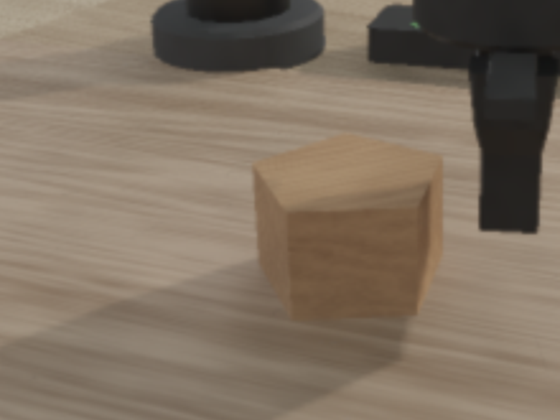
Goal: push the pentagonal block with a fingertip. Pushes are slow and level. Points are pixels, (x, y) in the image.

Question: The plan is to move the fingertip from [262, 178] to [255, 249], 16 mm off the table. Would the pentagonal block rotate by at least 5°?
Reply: Yes

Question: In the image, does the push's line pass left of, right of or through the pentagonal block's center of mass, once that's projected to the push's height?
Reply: Left of it

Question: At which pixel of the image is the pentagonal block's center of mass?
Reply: [350, 224]

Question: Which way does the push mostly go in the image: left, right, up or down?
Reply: down
